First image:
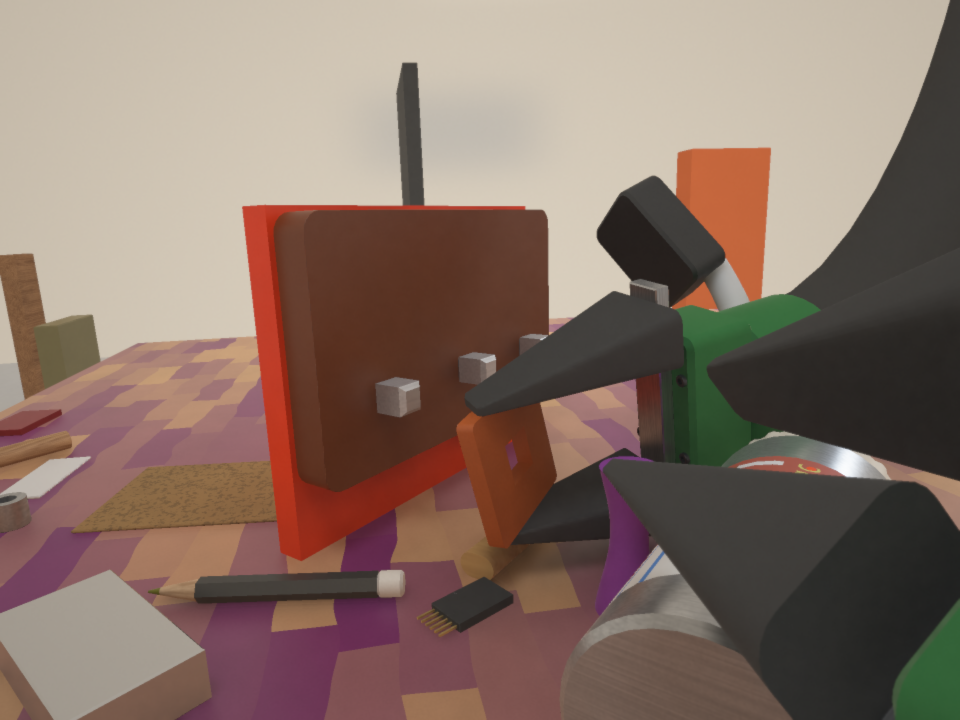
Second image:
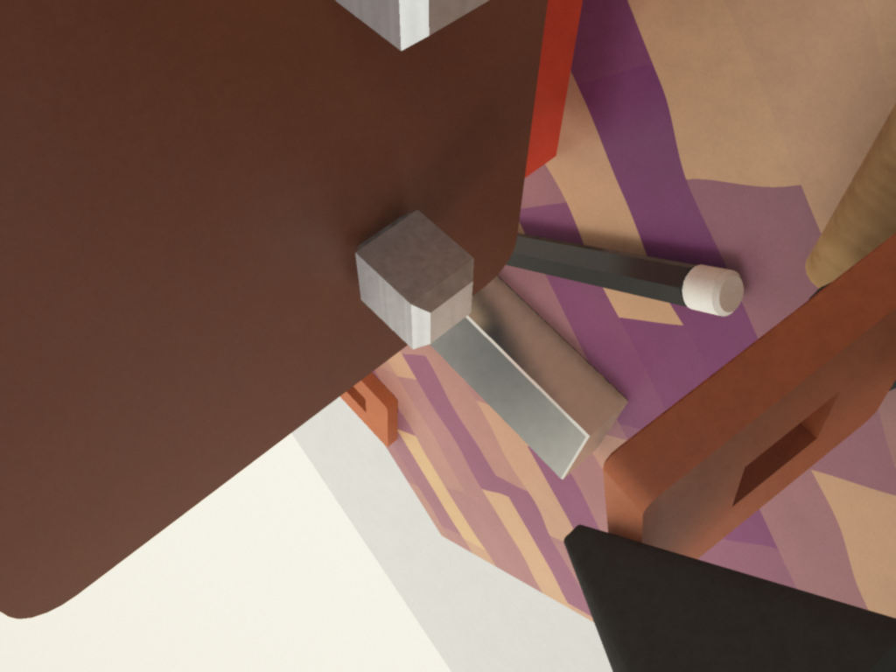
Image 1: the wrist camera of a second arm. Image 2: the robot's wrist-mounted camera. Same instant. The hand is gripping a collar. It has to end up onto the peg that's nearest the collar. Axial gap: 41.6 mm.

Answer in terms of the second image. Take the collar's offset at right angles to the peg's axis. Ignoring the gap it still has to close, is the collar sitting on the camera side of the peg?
No
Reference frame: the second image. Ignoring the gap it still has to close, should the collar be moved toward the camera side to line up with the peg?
Yes
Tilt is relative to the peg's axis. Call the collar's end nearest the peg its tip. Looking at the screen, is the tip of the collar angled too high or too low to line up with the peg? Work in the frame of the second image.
Too high
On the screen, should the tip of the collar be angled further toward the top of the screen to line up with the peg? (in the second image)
No
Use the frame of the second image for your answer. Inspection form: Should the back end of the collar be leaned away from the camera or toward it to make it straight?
The back end should be leaned 7° away from the camera.
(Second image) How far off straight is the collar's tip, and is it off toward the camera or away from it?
7°, away from the camera
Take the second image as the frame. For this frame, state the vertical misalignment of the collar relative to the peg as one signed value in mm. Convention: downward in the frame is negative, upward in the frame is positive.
+16.7 mm
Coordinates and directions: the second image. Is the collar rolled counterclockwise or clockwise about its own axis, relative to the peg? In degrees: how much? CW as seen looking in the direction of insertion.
Counterclockwise, 11 degrees
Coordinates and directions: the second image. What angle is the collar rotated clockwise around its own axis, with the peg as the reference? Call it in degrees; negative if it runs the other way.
-11
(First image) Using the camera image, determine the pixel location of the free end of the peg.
(413, 399)
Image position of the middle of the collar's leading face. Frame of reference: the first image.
(503, 454)
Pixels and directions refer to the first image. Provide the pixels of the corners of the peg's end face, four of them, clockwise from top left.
(405, 391), (419, 386), (420, 406), (407, 412)
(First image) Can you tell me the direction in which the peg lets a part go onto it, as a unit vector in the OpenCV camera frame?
[-0.82, -0.10, 0.56]
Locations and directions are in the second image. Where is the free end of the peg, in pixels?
(451, 312)
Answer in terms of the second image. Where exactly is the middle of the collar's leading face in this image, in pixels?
(745, 415)
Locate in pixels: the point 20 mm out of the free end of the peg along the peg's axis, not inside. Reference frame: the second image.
(545, 398)
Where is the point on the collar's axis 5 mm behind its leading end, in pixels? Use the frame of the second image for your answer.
(772, 441)
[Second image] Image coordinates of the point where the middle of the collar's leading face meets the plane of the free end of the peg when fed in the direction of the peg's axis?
(532, 240)
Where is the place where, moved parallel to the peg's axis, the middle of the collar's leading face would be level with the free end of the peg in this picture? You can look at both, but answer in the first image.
(420, 436)
